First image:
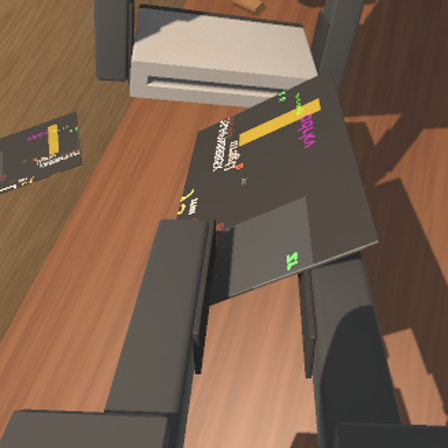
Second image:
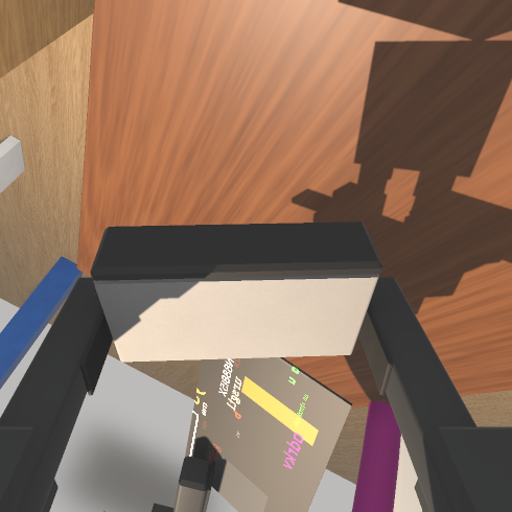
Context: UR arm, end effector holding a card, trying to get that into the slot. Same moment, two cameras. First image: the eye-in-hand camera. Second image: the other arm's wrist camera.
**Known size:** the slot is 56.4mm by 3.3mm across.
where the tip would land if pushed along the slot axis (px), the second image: (276, 337)
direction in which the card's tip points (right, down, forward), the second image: [0.17, -0.90, -0.40]
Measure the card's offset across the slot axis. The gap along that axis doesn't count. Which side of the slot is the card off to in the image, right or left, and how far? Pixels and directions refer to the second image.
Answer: Right, 12.6 mm
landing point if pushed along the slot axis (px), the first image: (259, 87)
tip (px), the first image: (261, 102)
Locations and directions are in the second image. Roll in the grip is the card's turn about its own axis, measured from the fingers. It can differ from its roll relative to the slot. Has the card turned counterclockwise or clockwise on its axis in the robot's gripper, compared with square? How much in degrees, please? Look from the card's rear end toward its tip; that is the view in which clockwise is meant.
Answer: 29 degrees counterclockwise
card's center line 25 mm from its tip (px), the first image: (261, 138)
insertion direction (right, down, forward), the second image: [0.01, -0.79, -0.61]
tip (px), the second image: (274, 352)
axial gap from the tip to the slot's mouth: 8.5 mm
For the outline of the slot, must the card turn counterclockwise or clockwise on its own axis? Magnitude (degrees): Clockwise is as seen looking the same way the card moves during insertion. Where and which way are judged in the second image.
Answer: 40 degrees clockwise
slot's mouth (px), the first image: (225, 88)
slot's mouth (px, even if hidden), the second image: (236, 333)
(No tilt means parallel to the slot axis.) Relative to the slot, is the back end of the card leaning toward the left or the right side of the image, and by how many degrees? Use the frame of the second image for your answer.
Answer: Toward the left side, 8 degrees
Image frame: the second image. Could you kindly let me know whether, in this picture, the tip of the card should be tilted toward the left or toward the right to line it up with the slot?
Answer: The tip should be tilted toward the left.
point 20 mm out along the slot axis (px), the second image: (236, 366)
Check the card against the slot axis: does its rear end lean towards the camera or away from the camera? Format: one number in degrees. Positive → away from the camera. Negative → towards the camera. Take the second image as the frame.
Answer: -15
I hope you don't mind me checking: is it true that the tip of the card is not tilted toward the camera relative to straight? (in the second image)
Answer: Yes
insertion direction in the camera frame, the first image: [-0.09, -0.67, 0.73]
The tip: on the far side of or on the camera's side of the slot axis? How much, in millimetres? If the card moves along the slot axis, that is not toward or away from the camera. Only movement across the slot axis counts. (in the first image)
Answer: 1.8 mm to the far side
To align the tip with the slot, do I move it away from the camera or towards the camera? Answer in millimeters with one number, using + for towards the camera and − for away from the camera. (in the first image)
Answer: 1.8
